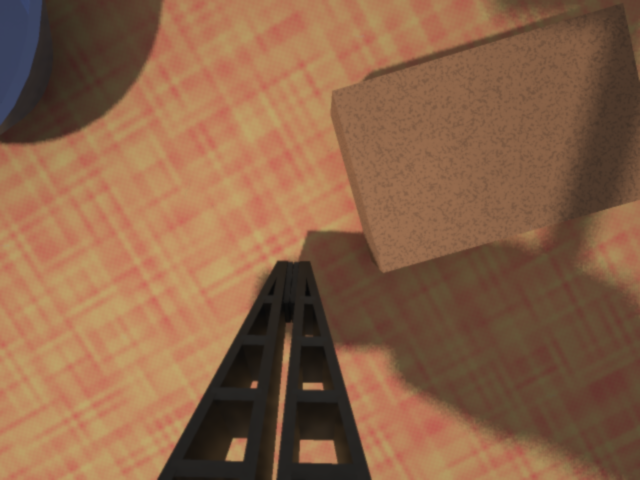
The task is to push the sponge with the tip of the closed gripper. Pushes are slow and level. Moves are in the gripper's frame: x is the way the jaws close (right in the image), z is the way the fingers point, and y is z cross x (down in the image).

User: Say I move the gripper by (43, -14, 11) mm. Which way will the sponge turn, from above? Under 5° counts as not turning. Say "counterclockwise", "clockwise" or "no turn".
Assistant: counterclockwise
